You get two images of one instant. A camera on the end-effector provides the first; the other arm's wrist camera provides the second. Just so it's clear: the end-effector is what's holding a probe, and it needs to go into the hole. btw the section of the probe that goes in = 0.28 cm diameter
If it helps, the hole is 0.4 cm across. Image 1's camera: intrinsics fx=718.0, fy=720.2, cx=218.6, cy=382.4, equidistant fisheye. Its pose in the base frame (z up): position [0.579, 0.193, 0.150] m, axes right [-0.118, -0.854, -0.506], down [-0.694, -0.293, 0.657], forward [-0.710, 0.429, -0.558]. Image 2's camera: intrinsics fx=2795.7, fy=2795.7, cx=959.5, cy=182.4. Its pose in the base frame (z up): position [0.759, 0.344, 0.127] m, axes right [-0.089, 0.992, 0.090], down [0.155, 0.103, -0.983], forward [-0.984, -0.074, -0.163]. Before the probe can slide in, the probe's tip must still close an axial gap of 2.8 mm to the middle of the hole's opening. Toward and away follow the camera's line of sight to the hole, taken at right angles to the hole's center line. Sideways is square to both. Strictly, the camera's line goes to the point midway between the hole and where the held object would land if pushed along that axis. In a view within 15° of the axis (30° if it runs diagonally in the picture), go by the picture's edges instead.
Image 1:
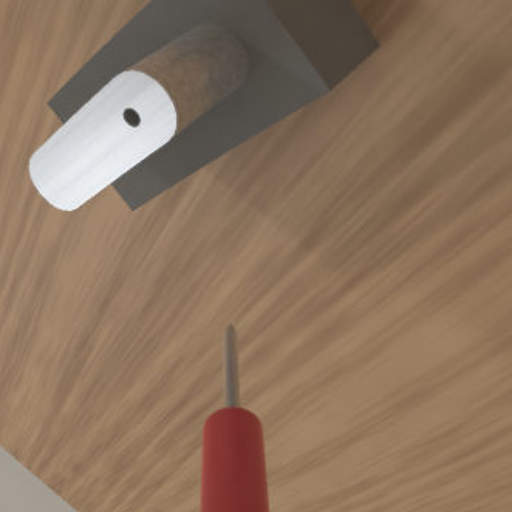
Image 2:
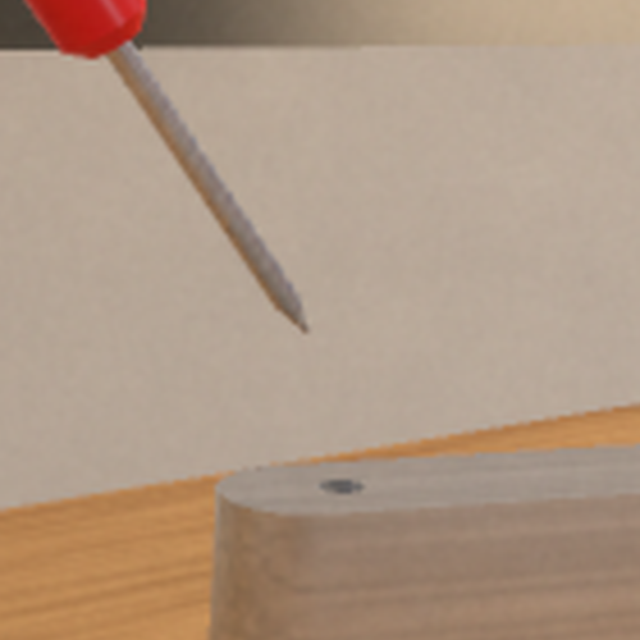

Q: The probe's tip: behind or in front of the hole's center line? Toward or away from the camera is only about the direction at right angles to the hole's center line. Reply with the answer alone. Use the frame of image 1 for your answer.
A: behind
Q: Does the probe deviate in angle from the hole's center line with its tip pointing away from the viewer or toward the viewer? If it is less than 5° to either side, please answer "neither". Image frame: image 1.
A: away
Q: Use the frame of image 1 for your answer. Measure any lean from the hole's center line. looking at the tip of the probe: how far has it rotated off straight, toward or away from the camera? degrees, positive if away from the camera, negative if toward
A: +33°
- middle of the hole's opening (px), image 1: (131, 117)
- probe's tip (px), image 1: (230, 324)
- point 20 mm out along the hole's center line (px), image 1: (62, 169)
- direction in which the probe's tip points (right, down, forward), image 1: [0.00, -0.53, 0.85]
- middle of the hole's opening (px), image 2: (341, 486)
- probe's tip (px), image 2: (308, 333)
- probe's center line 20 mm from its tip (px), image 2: (202, 174)
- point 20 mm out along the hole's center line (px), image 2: (354, 264)
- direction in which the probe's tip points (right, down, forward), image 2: [0.46, 0.82, 0.33]
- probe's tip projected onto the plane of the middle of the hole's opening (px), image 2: (307, 359)
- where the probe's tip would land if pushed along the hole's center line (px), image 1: (236, 316)
